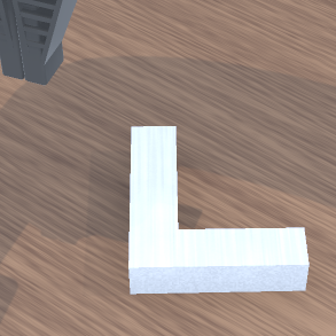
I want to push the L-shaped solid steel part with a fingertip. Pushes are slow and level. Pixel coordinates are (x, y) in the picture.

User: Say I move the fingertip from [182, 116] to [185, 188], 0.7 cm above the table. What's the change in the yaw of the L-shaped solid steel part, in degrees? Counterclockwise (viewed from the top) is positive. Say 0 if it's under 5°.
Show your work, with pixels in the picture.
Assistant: In the picture, it goes mostly down.
The center of mass is at [187, 226].
The push's line passes through the center of mass.
Pushing down, through the center of mass, slides it with almost no turn.
Answer: 0
